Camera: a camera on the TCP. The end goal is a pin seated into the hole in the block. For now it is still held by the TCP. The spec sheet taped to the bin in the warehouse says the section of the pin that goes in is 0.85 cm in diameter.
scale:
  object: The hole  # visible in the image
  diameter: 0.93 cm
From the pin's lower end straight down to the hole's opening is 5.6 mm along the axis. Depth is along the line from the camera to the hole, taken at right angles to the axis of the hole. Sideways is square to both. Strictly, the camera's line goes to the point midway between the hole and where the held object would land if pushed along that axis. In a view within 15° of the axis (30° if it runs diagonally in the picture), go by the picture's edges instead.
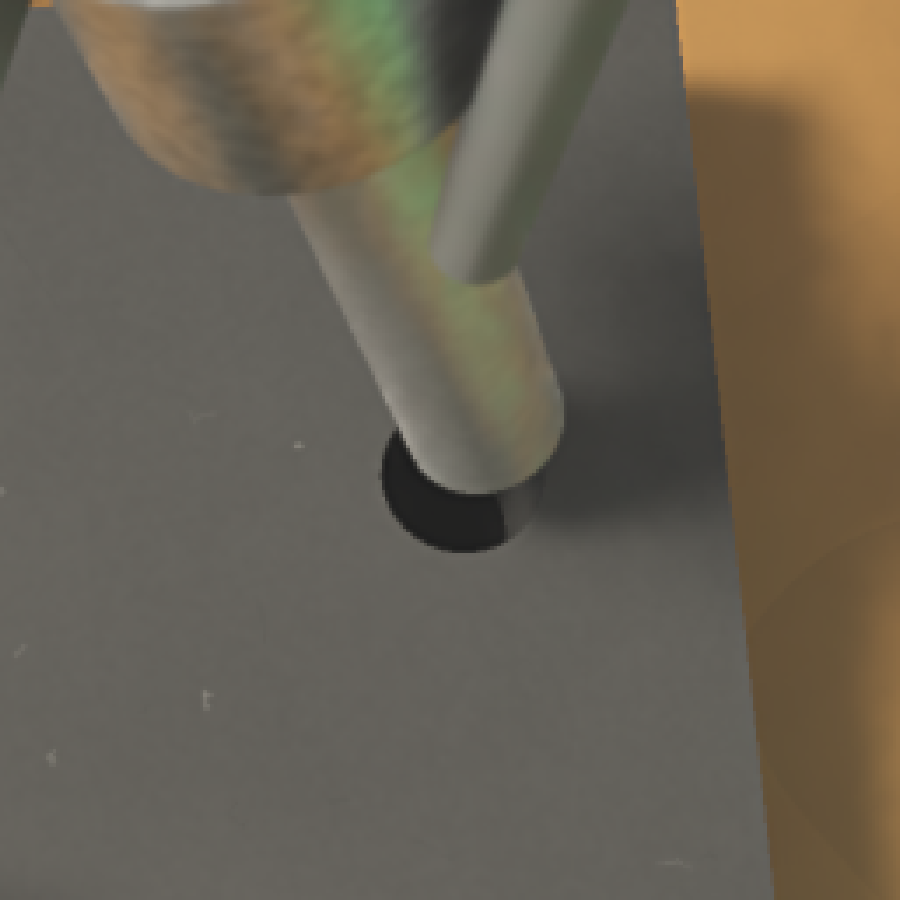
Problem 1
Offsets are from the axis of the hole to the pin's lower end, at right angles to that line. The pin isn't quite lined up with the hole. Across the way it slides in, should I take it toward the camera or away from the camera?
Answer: toward

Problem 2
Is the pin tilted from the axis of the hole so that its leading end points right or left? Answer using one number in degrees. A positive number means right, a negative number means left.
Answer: +22

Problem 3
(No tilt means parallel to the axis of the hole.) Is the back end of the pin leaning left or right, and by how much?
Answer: Left, 22°

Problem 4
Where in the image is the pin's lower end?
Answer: [485, 422]

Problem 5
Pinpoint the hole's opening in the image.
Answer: [462, 475]

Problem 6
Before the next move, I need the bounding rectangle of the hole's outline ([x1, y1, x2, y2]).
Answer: [380, 397, 544, 553]

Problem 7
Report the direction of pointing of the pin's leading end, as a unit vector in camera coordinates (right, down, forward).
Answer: [0.38, 0.31, 0.87]

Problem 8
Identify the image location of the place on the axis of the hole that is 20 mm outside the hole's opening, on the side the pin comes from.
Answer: [532, 352]

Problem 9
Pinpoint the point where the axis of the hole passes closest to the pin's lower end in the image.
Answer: [480, 444]

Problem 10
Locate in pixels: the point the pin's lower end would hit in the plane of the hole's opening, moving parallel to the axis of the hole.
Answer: [467, 454]
